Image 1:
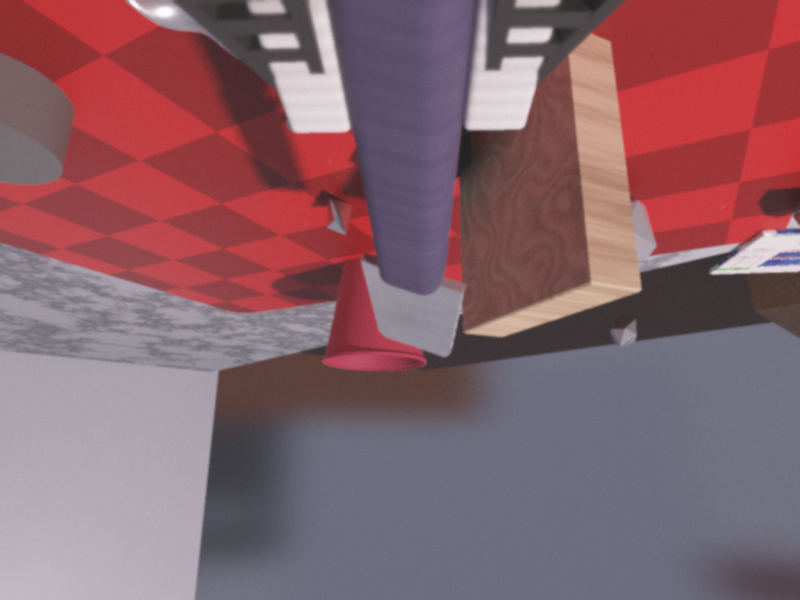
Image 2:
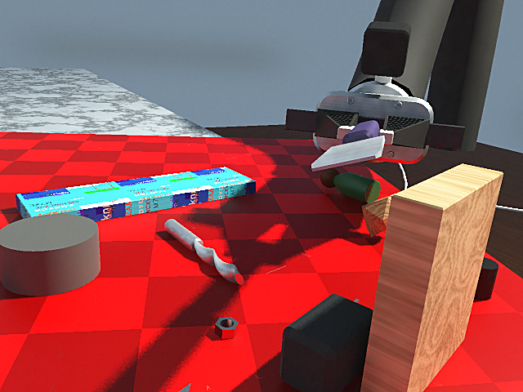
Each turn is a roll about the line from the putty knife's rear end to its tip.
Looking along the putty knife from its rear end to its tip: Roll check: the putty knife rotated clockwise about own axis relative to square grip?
Yes
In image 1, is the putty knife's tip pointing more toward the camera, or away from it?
Away
